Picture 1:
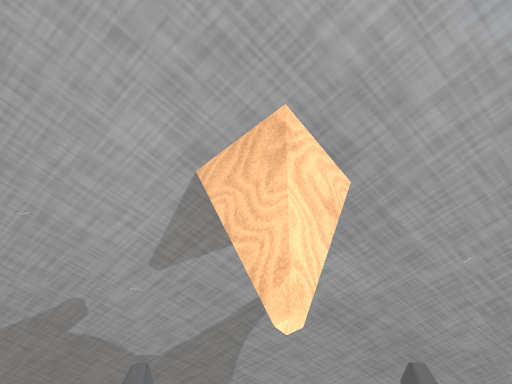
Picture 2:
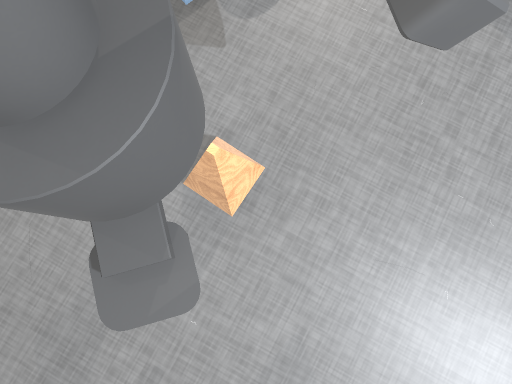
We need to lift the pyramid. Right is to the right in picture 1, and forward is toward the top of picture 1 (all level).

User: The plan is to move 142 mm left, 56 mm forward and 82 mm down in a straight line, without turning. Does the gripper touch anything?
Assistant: Yes.
